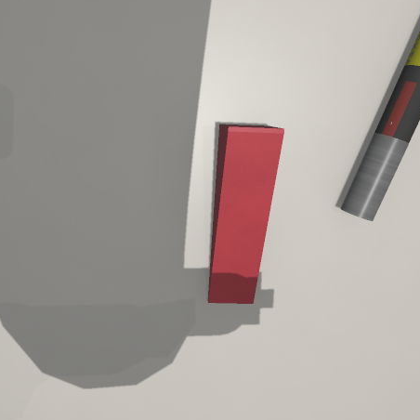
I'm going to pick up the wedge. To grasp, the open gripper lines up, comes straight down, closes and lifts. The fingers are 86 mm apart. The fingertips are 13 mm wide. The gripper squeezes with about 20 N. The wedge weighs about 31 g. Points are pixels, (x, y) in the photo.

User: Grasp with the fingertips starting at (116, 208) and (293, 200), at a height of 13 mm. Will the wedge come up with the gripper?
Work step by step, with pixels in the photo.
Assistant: Way in: clear.
The fingers overlap it by 7 mm from their tips.
Width at the pads: 23 mm
Once gripped, the pads press on it head-on.
Weight: about 31 g
Center of mass: (242, 197), 1 mm horizontally from the middle of where it's gripped
The pads can hold that.
Answer: Yes.
